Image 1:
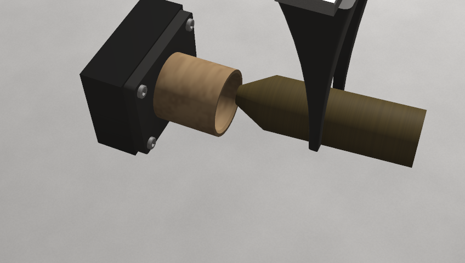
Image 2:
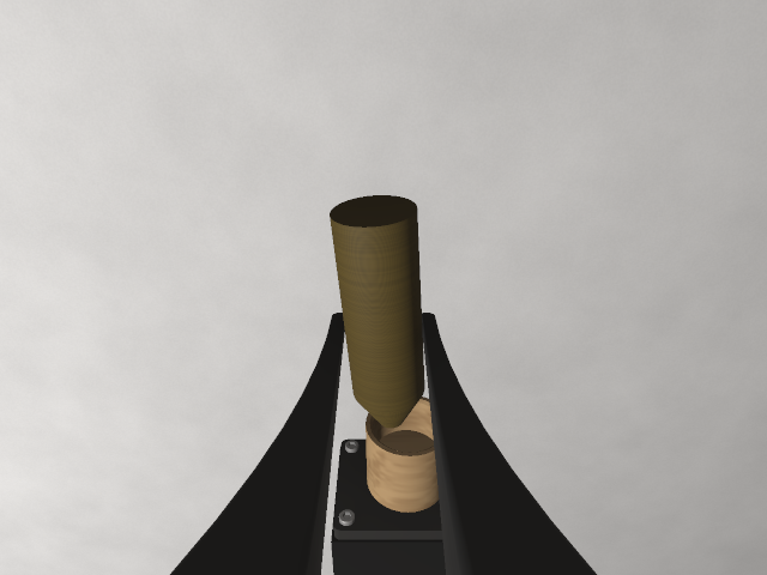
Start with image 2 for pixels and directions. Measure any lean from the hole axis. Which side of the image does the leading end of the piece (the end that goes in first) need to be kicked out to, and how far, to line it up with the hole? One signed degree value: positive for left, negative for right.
4°
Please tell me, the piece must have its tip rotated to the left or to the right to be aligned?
To the left.
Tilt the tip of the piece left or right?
Left
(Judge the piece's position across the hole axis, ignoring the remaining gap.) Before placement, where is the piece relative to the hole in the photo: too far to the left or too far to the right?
It's too far to the left.
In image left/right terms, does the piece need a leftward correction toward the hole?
No
